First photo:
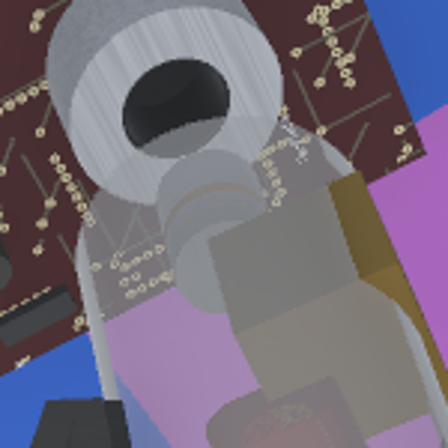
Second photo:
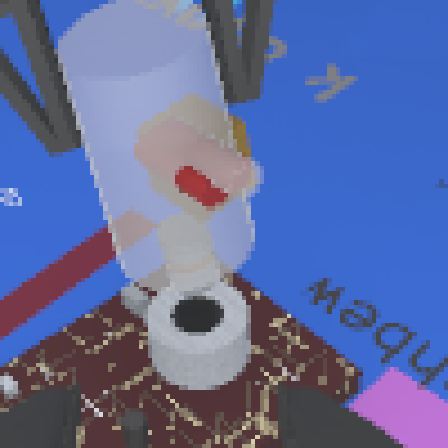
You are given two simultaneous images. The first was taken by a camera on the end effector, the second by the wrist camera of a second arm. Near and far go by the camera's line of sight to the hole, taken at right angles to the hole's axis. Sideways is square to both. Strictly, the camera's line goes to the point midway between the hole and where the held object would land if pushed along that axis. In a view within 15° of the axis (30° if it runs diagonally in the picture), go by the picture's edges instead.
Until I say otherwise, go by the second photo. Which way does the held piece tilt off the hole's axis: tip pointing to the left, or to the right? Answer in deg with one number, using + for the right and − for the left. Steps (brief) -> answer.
Tip at [195, 278]
50 mm back along its center line: [136, 54]
If it were straight, that would be at [176, 48]
The difference has a component of 39.9 px to the left
At about 6.55 px/mm, that's 39.9 / 6.55 = 6.1 mm
Its tail end leans asin(6.1 / 50) = 7° that way, so its tip points to the right
So: 7
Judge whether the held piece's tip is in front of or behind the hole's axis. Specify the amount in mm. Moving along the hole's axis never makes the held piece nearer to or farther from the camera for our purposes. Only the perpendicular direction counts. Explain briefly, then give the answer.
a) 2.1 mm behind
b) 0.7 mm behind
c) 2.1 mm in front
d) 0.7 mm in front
The second photo: tip at [195, 278], hole at [197, 314]
The first photo: tip at [206, 193], hole at [176, 109]
Let g be the gap along the axis, d the offset away from the second photo's camera, and s the offset to the right in the second photo
s ≈ 0.2 mm
In the second photo it looks 6.6 mm out along the axis: 0.69 g + 0.73 d = 6.6
In the first photo it looks 7.7 mm out along the axis: 0.53 g - 0.67 d + 0.52 s = 7.7
Solving: g = 11.7 mm, d = -2.1 mm
So: c
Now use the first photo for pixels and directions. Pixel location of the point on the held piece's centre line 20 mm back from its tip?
[242, 316]
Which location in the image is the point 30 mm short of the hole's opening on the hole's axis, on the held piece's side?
[269, 284]
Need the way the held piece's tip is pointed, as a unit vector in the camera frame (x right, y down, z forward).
[0.00, -0.63, 0.78]
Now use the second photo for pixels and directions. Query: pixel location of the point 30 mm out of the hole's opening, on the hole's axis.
[187, 196]
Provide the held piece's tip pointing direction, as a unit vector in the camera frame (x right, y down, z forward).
[0.19, 0.61, 0.77]
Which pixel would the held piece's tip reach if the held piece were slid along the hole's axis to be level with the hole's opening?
[199, 322]
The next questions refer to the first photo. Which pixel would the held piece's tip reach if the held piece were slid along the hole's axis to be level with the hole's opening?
[173, 129]
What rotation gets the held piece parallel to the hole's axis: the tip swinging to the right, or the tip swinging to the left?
Left
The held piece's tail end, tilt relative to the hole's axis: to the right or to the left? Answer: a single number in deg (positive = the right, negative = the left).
-6
